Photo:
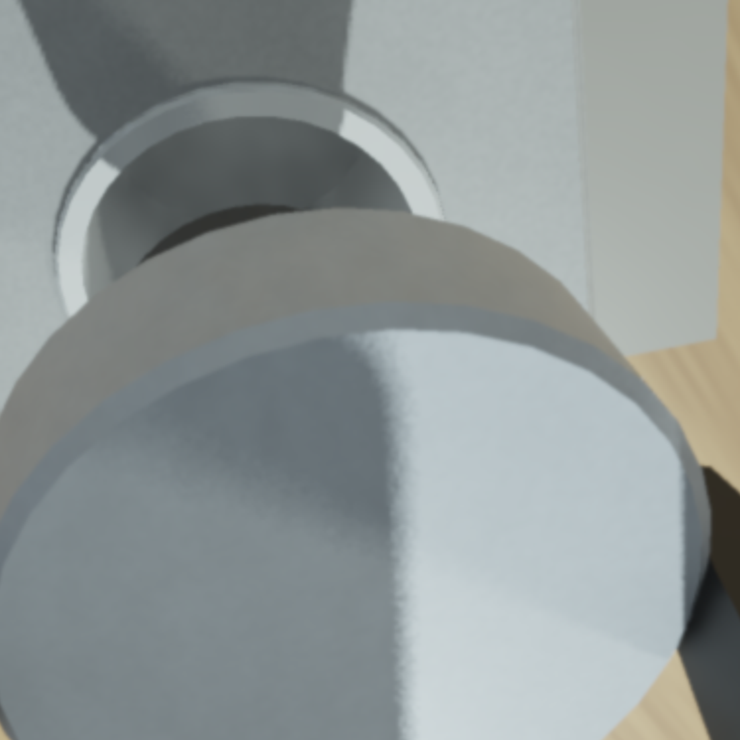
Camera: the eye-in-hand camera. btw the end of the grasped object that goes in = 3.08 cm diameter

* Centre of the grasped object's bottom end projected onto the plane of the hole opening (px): [245, 250]
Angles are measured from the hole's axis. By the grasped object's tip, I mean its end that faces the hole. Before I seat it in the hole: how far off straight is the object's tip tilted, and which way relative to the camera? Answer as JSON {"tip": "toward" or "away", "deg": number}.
{"tip": "away", "deg": 5.7}
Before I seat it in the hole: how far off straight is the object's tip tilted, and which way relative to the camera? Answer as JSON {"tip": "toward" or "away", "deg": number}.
{"tip": "away", "deg": 5.7}
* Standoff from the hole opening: 13.0 mm
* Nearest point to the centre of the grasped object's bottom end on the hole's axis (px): [253, 357]
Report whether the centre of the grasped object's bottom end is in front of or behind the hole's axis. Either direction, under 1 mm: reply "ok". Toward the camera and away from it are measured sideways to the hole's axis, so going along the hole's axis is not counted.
In front
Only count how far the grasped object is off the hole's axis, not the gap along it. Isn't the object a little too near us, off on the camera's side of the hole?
Yes
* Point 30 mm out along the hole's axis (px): [261, 497]
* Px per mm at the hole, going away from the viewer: 9.0
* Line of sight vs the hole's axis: 33.4 deg
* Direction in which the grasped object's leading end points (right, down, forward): [-0.08, -0.56, 0.82]
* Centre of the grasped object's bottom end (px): [250, 334]
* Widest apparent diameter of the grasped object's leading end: 281 px
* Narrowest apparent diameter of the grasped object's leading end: 238 px
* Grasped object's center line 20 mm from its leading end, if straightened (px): [259, 504]
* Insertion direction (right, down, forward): [0.04, -0.66, 0.75]
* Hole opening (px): [248, 272]
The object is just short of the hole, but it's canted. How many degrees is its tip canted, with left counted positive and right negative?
+7.5°
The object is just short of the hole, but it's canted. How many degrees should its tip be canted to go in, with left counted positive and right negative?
-7.5°
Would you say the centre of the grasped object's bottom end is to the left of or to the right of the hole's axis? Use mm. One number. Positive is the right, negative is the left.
-0.2
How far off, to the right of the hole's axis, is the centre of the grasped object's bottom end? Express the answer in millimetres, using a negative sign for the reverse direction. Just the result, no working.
-0.2
